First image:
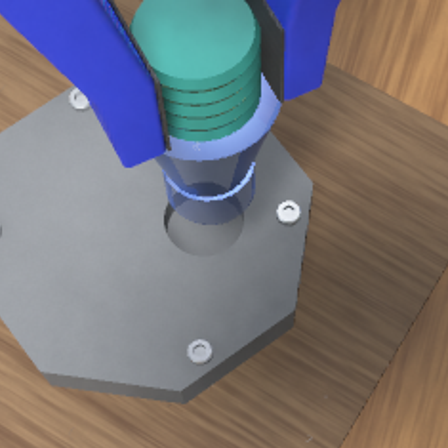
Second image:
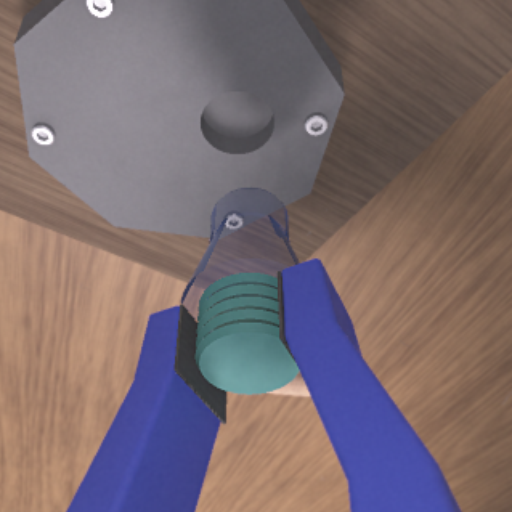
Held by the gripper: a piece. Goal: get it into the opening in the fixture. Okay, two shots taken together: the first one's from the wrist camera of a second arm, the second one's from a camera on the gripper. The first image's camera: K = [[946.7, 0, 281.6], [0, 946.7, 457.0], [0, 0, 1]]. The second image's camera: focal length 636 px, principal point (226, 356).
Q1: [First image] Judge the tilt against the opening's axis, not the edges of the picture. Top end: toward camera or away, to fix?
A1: toward
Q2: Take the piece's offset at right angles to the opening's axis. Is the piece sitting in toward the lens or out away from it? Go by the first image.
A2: in
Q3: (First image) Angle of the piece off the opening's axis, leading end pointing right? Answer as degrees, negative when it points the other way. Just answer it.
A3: -1
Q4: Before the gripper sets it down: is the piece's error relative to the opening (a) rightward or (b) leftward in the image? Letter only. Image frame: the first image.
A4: a
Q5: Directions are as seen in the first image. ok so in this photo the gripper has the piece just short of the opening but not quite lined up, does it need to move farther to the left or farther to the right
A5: farther to the left
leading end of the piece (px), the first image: (210, 188)
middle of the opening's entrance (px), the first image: (204, 218)
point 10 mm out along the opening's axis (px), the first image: (201, 200)
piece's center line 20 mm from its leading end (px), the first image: (204, 131)
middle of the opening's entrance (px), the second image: (237, 124)
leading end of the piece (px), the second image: (249, 217)
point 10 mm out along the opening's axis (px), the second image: (236, 148)
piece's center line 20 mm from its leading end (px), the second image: (249, 271)
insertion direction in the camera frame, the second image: [0.02, -0.84, 0.54]
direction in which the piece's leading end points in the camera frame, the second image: [0.02, -0.78, 0.63]
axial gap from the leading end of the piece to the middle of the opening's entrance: 29 mm
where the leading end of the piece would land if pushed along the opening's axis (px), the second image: (249, 144)
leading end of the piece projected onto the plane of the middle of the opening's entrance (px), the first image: (218, 243)
